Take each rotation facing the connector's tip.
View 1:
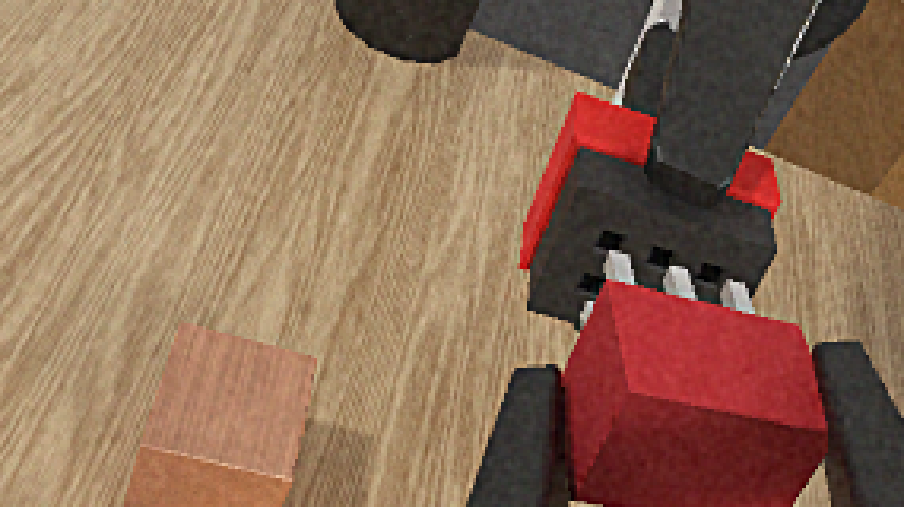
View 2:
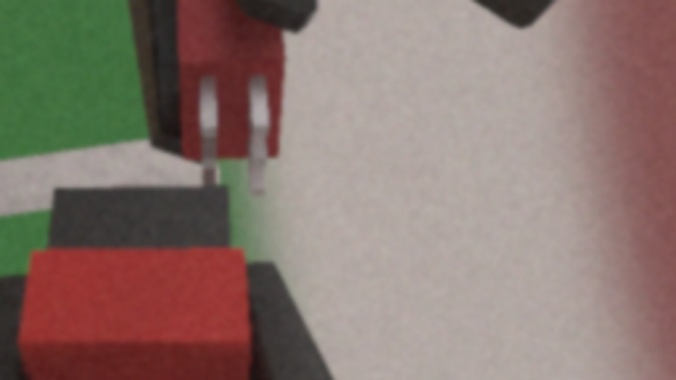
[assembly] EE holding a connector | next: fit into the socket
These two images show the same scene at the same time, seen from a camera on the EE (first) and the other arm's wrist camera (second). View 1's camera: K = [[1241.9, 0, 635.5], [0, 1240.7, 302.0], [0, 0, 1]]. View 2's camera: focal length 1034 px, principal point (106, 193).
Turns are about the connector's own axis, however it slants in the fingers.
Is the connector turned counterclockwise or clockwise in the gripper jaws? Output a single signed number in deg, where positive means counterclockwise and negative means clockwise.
27

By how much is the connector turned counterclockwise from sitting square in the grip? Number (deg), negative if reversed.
27
